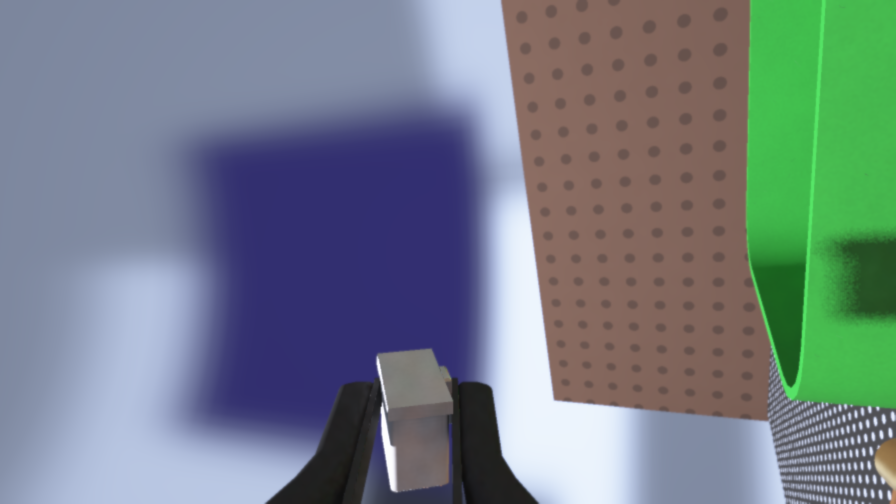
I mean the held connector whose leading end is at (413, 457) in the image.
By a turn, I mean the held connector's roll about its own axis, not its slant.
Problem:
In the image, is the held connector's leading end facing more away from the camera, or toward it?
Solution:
Away
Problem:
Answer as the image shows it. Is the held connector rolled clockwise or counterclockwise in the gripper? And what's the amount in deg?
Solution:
12° counterclockwise
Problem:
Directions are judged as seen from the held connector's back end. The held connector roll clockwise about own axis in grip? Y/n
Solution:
No
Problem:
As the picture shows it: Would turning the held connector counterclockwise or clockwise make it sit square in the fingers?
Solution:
Clockwise
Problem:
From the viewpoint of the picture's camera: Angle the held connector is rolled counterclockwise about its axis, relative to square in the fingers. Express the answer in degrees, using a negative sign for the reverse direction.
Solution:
12
